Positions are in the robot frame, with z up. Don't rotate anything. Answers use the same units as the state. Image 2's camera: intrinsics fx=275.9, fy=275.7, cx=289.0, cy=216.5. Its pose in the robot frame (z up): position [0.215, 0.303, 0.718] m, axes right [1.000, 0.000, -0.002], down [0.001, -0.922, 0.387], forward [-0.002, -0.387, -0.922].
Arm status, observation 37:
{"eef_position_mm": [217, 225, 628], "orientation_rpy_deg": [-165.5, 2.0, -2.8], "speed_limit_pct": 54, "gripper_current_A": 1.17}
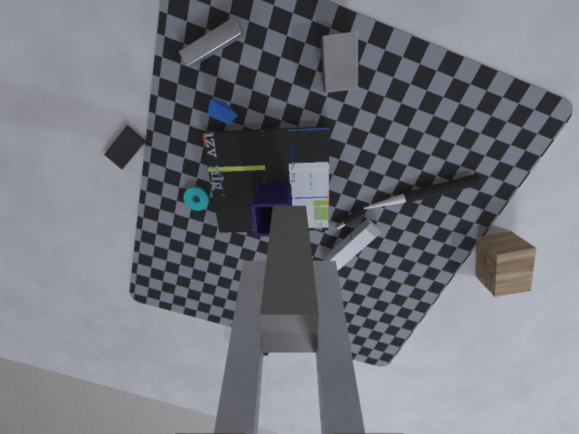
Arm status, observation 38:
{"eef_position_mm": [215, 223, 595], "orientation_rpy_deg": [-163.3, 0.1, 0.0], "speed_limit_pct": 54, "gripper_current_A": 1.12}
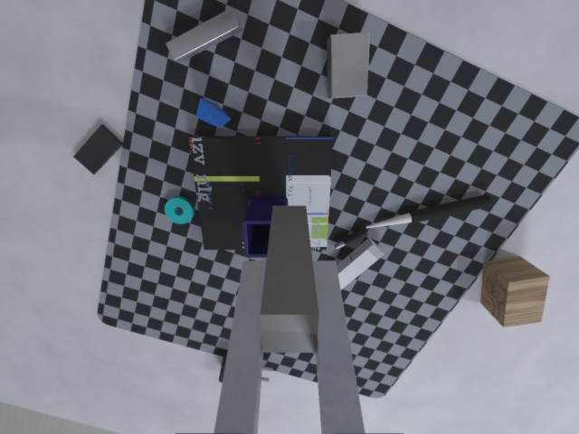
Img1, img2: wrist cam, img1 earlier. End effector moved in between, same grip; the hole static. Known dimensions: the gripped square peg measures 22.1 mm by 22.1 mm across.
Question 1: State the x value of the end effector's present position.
215 mm
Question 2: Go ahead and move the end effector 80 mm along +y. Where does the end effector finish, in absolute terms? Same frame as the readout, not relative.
[215, 303, 595]
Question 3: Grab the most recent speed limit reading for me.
54%
